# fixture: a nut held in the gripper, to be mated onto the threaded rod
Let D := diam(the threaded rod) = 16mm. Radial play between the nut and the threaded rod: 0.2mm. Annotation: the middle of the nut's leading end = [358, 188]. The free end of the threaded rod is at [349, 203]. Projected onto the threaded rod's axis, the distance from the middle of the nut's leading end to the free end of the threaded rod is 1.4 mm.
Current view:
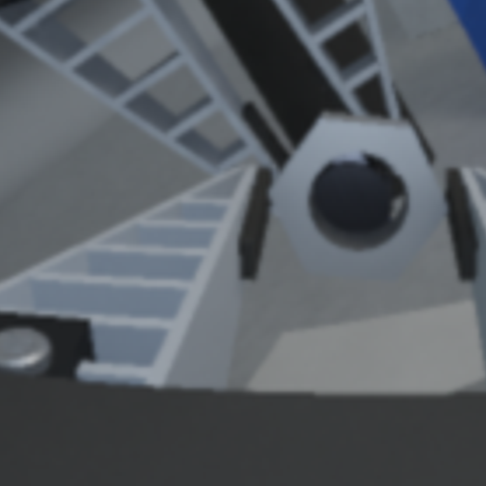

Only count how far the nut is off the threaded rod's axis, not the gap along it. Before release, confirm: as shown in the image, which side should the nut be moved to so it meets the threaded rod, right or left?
Left

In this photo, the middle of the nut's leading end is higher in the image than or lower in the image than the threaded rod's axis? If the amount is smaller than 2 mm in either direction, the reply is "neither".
Higher

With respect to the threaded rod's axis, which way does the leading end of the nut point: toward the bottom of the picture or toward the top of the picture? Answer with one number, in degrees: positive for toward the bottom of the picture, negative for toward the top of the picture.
-0.6
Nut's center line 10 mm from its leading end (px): [358, 198]
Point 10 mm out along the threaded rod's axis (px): [348, 214]
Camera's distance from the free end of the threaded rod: 16.4 cm
